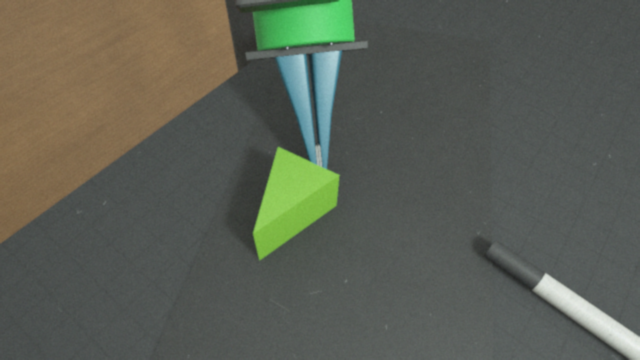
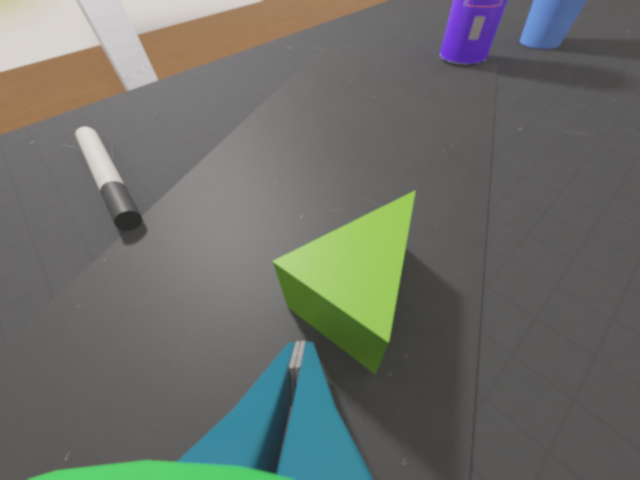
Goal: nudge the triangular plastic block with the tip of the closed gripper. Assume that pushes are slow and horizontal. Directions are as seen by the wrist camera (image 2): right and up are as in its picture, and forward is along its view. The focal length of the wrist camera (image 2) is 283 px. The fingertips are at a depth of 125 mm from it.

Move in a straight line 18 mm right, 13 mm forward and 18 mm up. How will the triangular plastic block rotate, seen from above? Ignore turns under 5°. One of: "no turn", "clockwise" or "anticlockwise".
no turn

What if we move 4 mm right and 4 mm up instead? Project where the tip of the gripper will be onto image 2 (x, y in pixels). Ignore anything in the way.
[310, 347]
